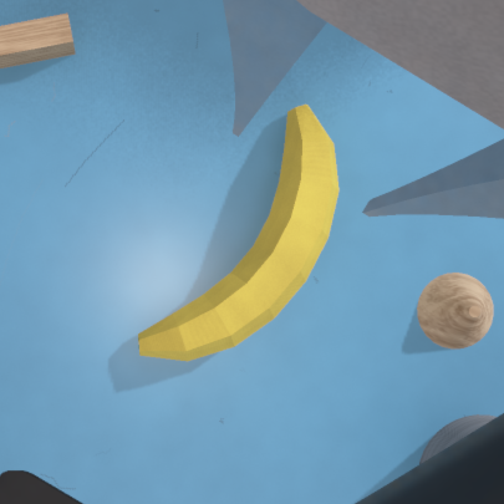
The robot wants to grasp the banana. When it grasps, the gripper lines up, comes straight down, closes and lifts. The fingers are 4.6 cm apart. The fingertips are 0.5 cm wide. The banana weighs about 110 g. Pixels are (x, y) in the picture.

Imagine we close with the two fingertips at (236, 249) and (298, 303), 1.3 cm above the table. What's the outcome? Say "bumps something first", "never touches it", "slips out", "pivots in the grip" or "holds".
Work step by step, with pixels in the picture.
Way in: clear.
The fingers overlap it by 1.8 cm from their tips.
Width at the pads: 3.4 cm
Once gripped, the pads press on it head-on.
Weight: about 110 g
Center of mass: (265, 254), 1.3 cm horizontally from the middle of where it's gripped
The pads can hold that.
Answer: holds
